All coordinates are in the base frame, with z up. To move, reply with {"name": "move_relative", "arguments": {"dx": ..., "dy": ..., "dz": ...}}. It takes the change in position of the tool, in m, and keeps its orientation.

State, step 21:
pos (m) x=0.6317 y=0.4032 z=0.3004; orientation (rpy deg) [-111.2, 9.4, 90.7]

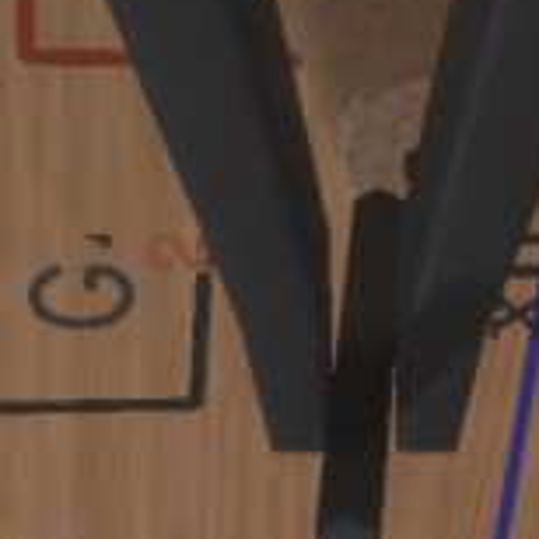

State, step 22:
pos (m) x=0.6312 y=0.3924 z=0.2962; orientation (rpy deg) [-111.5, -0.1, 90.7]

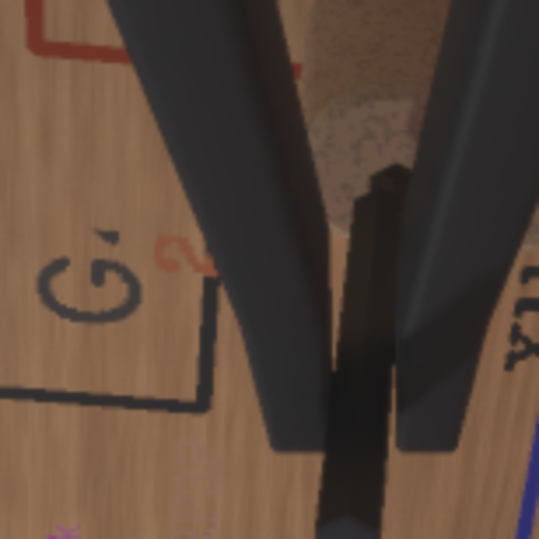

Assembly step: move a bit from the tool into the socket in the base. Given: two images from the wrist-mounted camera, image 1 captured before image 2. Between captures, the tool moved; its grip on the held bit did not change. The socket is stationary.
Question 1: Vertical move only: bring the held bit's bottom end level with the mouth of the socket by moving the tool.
{"name": "move_relative", "arguments": {"dx": 0.0000, "dy": 0.0000, "dz": -0.0050}}
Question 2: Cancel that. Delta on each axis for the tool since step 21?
x=-0.0005 y=-0.0108 z=-0.0042
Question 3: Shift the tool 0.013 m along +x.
{"name": "move_relative", "arguments": {"dx": 0.0130, "dy": 0.0000, "dz": 0.0000}}
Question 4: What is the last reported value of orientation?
[-111.5, -0.1, 90.7]
